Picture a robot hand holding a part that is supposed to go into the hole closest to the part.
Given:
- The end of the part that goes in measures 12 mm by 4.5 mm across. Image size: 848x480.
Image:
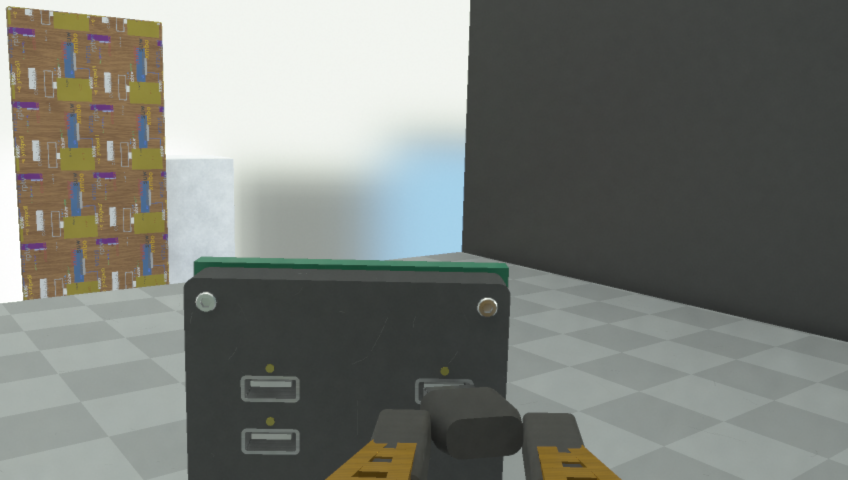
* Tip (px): [448, 395]
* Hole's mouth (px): [444, 391]
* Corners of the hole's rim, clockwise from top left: [418, 381], [469, 382], [469, 401], [418, 400]
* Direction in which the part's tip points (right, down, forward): [-0.18, -0.03, 0.98]
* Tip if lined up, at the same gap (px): [445, 399]
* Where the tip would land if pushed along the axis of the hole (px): [447, 387]
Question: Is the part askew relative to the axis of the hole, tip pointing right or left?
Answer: Left
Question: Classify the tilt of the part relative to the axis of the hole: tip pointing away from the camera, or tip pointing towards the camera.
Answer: Away
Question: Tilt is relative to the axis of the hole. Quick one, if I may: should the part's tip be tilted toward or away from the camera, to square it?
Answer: Toward
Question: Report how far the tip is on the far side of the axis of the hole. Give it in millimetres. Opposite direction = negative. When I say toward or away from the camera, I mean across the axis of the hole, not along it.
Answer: -1.0
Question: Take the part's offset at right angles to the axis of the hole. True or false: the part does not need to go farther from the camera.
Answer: False
